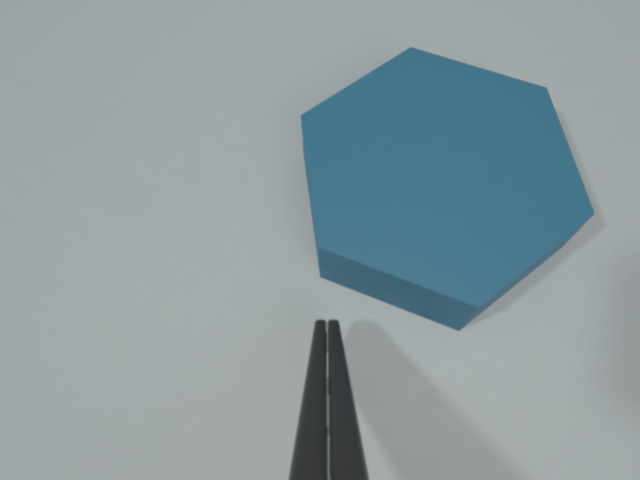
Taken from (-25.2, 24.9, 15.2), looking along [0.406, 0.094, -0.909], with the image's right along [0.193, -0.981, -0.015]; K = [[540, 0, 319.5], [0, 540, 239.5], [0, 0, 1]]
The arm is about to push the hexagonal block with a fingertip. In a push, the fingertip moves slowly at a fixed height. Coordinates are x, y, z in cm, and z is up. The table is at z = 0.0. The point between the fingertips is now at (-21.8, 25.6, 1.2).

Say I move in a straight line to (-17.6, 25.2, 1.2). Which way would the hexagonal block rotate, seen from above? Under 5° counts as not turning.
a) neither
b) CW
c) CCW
b

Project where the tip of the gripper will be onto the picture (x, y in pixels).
(365, 203)

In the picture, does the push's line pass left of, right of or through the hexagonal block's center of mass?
Left of it
